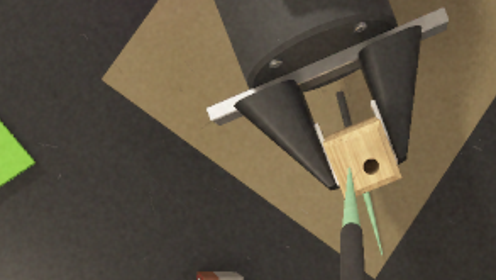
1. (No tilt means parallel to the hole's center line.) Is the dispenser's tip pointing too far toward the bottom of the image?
No
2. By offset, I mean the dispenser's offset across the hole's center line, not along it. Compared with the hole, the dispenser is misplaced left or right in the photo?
Left
